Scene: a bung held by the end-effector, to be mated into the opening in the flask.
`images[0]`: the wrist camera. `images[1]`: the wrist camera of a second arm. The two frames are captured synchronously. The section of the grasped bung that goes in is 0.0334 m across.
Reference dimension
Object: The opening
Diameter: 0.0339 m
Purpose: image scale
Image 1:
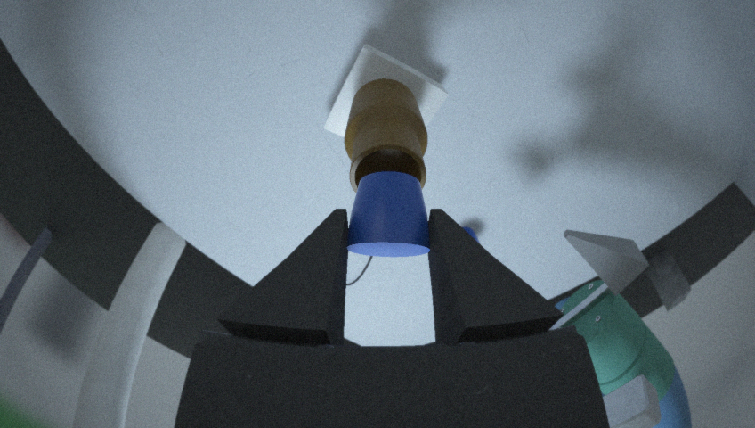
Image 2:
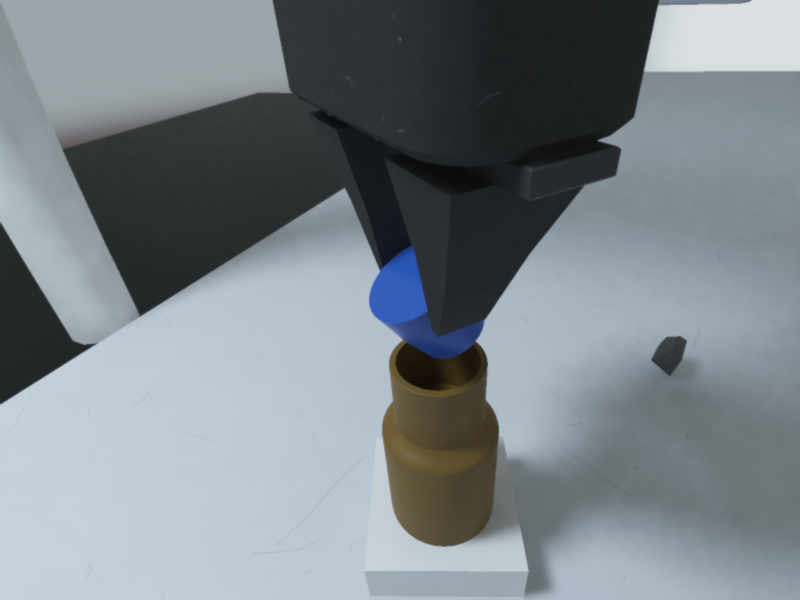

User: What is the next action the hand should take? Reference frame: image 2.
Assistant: Tilt the bung's tail end 27° to the right and 15° away from the viewer, pivoting on its leading end. Shift the bung 5.5 mm to the left and 3.0 mm toward the viewer. Then guide it straight in.
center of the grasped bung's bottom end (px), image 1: (389,184)
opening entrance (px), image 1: (388,178)
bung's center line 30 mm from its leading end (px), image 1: (388,250)
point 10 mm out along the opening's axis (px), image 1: (388,190)
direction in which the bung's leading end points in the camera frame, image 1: [0.04, -0.95, 0.30]
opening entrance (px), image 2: (437,359)
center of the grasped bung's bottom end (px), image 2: (451,327)
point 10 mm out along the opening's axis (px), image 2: (437,340)
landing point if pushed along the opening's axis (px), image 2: (451,354)
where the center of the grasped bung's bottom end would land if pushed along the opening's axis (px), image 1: (388,167)
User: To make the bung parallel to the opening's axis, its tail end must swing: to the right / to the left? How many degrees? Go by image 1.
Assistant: right, 4°
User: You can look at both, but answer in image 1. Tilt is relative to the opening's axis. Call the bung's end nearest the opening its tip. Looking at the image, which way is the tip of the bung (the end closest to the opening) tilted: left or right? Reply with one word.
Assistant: right
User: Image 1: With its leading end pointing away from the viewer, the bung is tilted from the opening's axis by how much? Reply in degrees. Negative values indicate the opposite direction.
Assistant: -30
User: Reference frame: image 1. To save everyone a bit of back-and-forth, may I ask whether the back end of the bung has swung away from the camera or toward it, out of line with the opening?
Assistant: Away
